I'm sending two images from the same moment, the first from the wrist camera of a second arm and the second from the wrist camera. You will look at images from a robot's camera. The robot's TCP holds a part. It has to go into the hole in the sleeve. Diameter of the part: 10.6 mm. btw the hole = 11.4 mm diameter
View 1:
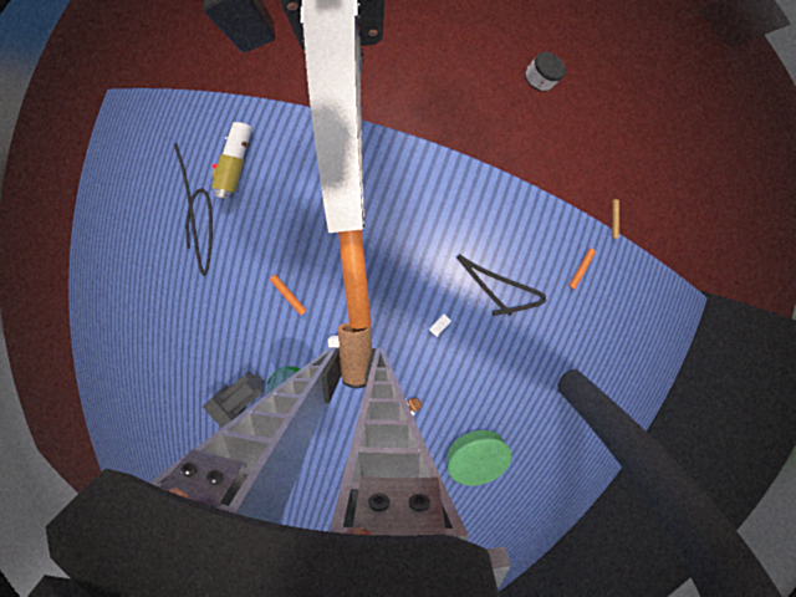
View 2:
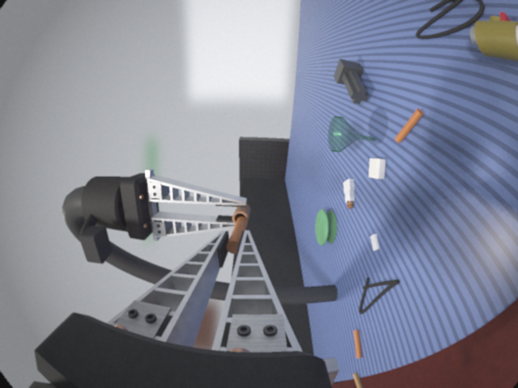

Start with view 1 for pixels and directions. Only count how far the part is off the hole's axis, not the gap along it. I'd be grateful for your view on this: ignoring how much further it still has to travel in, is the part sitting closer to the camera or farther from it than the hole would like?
farther
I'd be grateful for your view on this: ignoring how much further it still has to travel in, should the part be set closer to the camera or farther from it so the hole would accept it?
closer
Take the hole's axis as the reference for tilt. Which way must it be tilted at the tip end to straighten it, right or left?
left
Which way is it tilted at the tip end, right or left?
right
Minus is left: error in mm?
3 mm
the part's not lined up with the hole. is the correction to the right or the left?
to the left
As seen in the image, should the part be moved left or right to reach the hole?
Left
